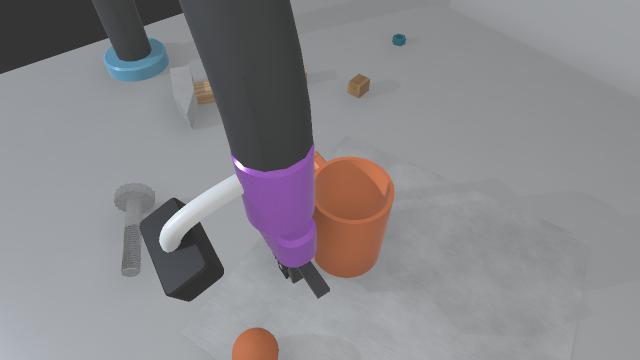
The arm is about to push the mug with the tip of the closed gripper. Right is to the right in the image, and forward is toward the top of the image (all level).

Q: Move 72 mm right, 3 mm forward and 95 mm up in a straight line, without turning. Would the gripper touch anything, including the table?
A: Yes
